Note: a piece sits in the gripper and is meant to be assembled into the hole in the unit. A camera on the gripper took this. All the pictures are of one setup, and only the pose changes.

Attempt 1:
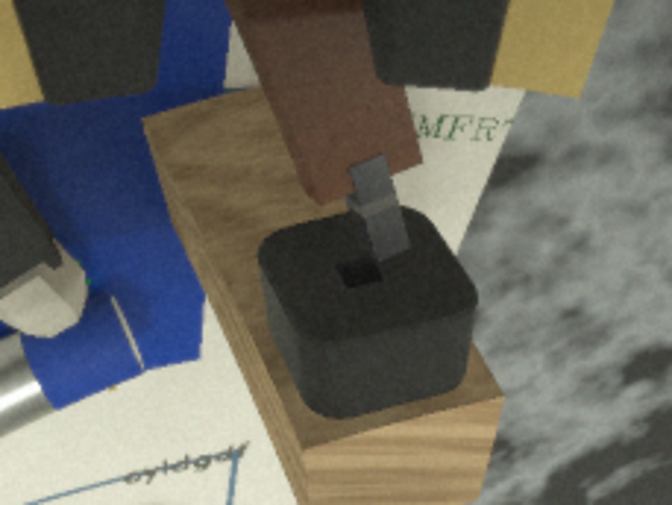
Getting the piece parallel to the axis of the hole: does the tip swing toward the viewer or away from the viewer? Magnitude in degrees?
away, 5 degrees

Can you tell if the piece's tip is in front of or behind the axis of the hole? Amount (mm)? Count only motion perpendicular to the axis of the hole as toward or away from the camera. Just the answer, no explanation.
behind, 0.6 mm
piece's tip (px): x=385, y=246
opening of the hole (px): x=359, y=272

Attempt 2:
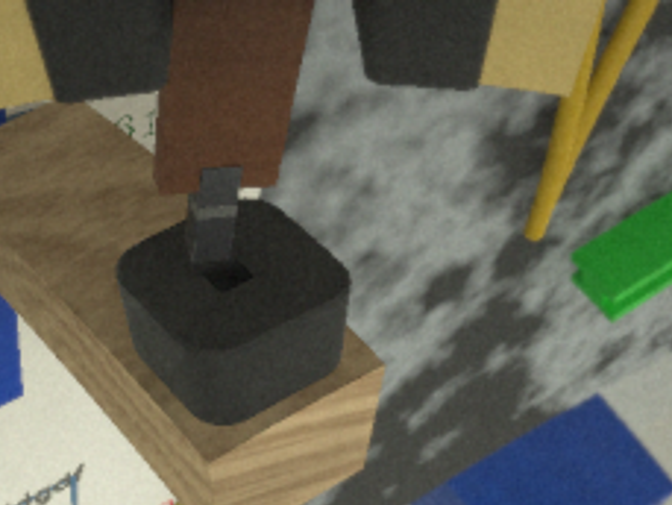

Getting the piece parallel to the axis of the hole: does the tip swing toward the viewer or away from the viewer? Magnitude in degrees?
away, 7 degrees

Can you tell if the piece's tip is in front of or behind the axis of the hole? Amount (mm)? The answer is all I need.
behind, 2.6 mm
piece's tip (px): x=206, y=250
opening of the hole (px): x=227, y=274

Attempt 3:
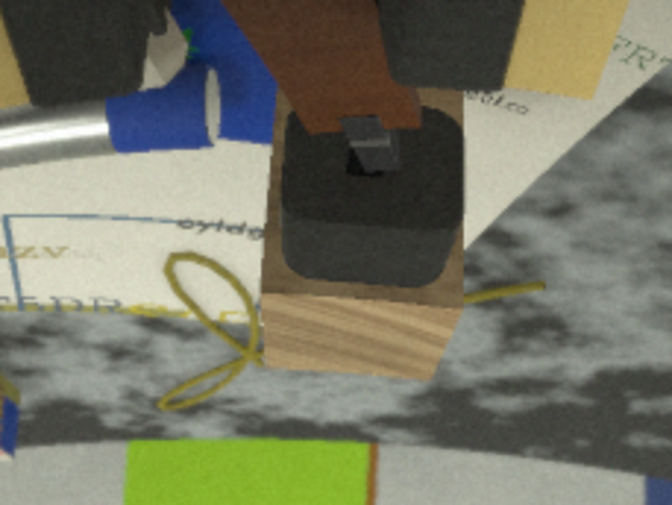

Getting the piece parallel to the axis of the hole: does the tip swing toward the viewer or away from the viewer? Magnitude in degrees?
toward, 9 degrees
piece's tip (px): x=383, y=157
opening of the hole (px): x=366, y=162

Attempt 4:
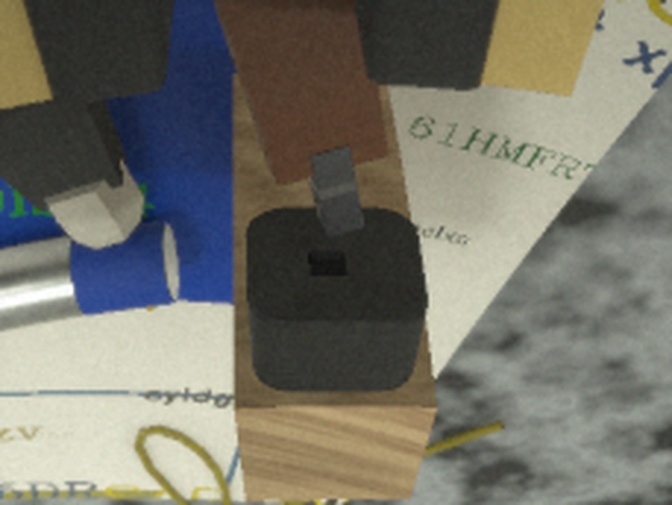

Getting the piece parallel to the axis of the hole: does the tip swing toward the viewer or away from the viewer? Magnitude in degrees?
toward, 2 degrees

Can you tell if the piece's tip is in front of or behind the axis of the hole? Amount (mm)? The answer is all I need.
in front, 0.4 mm
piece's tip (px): x=341, y=221
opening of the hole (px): x=327, y=263

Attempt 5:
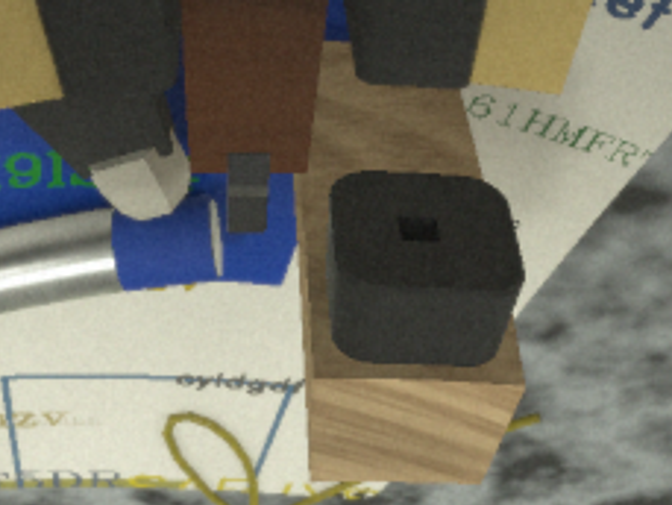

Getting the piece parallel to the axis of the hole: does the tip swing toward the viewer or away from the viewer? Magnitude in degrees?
toward, 2 degrees
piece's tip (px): x=246, y=221
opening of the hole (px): x=418, y=228

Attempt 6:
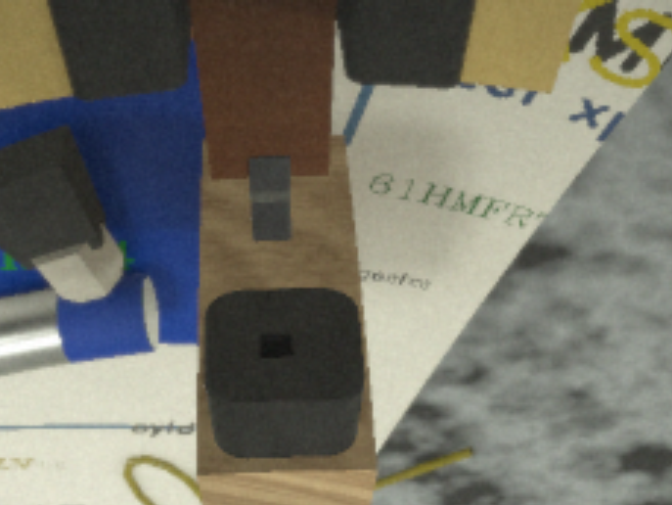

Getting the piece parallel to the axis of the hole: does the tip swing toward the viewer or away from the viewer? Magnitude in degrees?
0 degrees

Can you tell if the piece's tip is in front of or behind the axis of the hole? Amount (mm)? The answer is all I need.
0.0 mm
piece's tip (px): x=271, y=229
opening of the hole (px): x=275, y=345

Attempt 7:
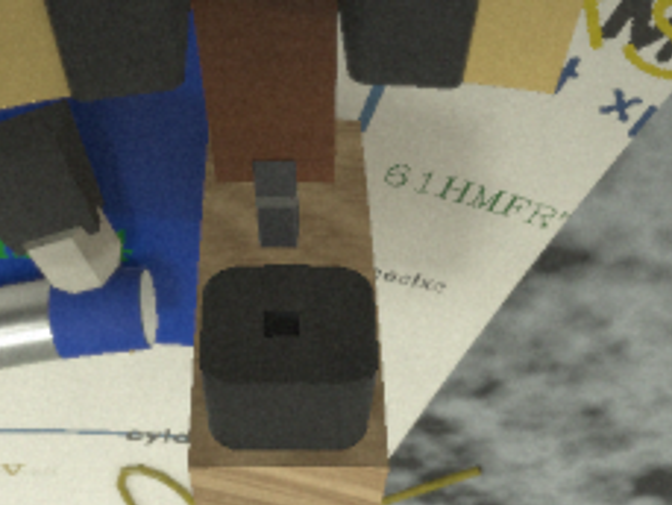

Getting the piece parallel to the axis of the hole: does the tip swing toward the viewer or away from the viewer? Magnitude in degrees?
away, 1 degree

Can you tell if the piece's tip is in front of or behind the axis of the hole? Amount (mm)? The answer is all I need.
behind, 3.0 mm
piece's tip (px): x=279, y=237
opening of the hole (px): x=280, y=323
